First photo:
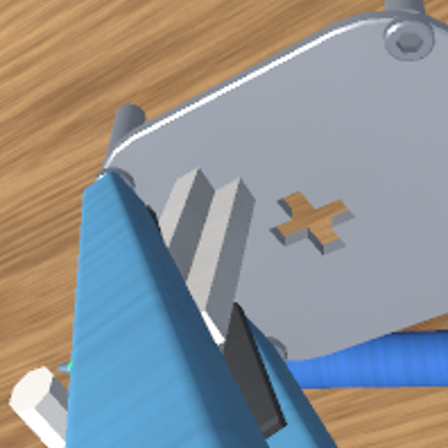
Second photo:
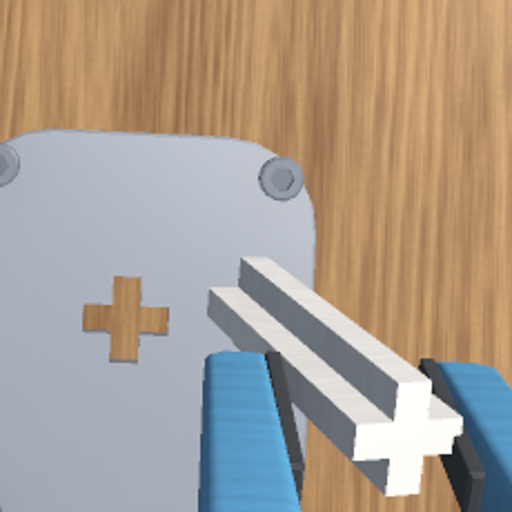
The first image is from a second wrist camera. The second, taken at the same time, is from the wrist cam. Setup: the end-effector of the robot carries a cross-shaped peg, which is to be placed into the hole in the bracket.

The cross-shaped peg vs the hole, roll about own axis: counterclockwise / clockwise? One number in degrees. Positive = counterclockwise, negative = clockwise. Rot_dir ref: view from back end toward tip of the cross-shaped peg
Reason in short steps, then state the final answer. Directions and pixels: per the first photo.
Across its tip, its midline runs from (187, 173) to (236, 243)
Matched to the hole, that would run from (187, 173) to (236, 243)
So it's rolled about 0°
Answer: 0

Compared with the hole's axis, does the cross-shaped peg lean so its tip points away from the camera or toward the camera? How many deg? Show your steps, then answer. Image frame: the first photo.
Tip at (211, 208)
20 mm back along its center line: (193, 267)
If it were straight, that would be at (199, 313)
The difference has a component of 38.4 px toward the camera
At about 5.83 px/mm, that's 38.4 / 5.83 = 6.6 mm
Its back end leans asin(6.6 / 20) = 19° that way, so its tip points away from the camera
Answer: 19° away

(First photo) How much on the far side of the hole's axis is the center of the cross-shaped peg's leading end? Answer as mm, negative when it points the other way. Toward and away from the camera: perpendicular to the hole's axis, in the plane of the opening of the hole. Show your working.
Tip at (211, 208), hole at (311, 223)
Gap along the axis ≈ 10.2 mm
Pushed straight in, it lands at (217, 163)
Its miss has a component of 50.5 px toward the camera
Scale that way ≈ 5.18 px/mm
Offset = 50.5 / 5.18 = 9.7 mm
Answer: -9.7

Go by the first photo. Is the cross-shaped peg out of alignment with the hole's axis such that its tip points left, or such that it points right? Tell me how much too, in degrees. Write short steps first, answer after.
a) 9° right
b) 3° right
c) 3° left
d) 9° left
Tip at (211, 208)
20 mm back along its center line: (193, 267)
If it were straight, that would be at (199, 313)
The difference has a component of 7.7 px left
At about 8.17 px/mm, that's 7.7 / 8.17 = 0.9 mm
Its back end leans asin(0.9 / 20) = 3° that way, so its tip points right
Answer: b
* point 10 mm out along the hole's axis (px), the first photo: (311, 270)
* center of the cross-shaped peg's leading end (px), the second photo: (249, 300)
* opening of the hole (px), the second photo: (125, 319)
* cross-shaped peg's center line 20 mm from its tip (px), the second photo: (316, 358)
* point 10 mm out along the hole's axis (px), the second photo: (125, 334)
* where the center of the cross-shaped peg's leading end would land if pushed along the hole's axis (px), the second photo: (241, 287)

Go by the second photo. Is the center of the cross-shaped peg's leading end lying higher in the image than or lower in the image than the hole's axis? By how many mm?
4.5 mm higher

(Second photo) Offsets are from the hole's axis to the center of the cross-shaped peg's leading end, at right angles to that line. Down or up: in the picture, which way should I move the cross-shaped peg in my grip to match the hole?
down
